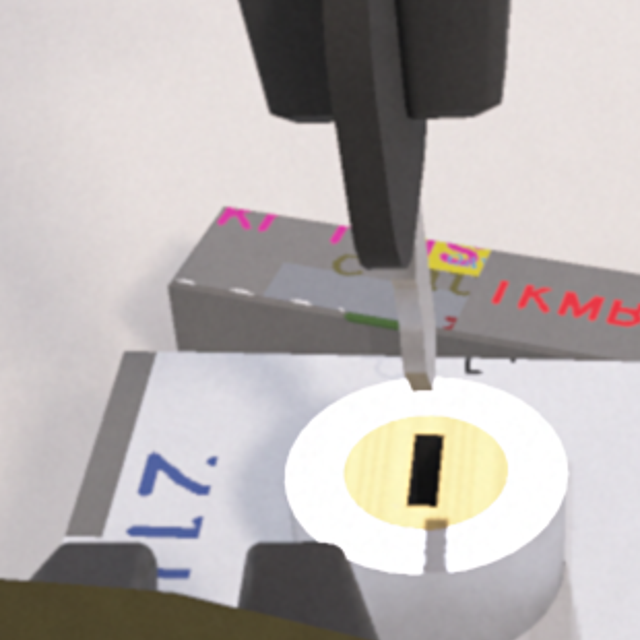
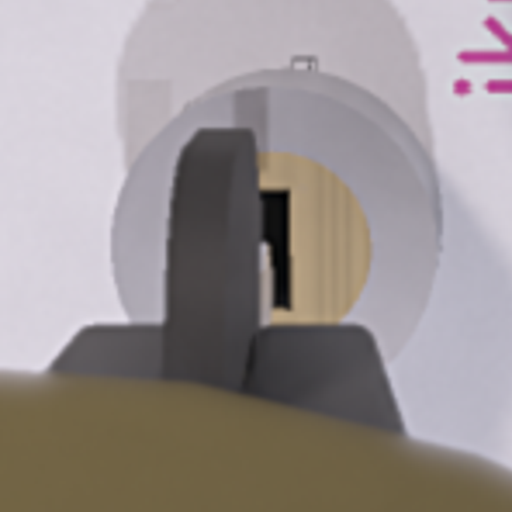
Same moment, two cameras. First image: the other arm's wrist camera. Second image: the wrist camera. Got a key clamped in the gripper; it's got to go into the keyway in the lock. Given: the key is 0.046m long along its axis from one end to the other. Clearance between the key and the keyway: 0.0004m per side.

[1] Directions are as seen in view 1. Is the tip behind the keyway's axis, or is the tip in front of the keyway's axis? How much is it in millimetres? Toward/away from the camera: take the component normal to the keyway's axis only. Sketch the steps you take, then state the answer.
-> View 1: tip at [423, 382], keyway at [425, 470]
View 2: tip at [257, 289], keyway at [273, 249]
Let g be the gap along the axis, d the offset away from view 1's camera, and s the offset to the right in view 1
s ≈ 0.2 mm
In view 1 it looks 7.1 mm out along the axis: 0.72 g + 0.69 d = 7.1
In view 2 it looks 2.9 mm out along the axis: 0.23 g + 0.8 d + 0.56 s = 2.9
Solving: g = 9.0 mm, d = 0.9 mm
Final answer: 0.9 mm behind
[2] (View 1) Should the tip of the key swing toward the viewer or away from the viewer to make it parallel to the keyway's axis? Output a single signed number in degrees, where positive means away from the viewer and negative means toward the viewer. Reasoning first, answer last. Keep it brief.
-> If it were straight, the key would be seen about 49° from end-on
It's seen about 48° from end-on
Its tail end leans 49 - 48 = 1° toward the viewer, so its tip points away from the viewer
Final answer: -1
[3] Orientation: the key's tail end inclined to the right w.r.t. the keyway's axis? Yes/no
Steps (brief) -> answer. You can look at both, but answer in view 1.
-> Tip at [423, 382]
30 mm back along its center line: [384, 69]
If it were straight, that would be at [408, 60]
The difference has a component of 24.6 px to the left
At about 14.2 px/mm, that's 24.6 / 14.2 = 1.7 mm
Its tail end leans asin(1.7 / 30) = 3° that way, so its tip points to the right
Final answer: no
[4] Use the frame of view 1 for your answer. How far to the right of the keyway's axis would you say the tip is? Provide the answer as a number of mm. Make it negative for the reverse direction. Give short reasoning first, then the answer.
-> Tip at [423, 382], keyway at [425, 470]
Gap along the axis ≈ 8.8 mm
Pushed straight in, it lands at [427, 462]
Its miss has a component of 2.1 px to the right
Scale that way ≈ 11.95 px/mm
Offset = 2.1 / 11.95 = 0.2 mm
Final answer: 0.2
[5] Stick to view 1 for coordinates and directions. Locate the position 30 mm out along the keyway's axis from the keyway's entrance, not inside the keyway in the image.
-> [411, 171]
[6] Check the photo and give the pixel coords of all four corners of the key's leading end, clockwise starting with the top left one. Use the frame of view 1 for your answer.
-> [413, 372], [436, 372], [434, 392], [411, 392]
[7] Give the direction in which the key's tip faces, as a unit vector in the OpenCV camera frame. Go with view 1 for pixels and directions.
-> [0.11, 0.76, 0.64]
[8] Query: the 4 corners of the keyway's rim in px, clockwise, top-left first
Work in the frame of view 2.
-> [254, 187], [291, 187], [291, 310], [255, 310]
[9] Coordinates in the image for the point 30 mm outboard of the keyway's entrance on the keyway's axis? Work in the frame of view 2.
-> [215, 353]
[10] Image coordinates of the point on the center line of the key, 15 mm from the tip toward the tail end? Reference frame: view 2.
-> [241, 334]
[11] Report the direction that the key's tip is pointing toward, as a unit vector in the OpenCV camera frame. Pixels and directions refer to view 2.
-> [-0.02, -0.06, 1.00]
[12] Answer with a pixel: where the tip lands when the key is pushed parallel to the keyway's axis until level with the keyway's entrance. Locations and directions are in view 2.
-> [272, 262]
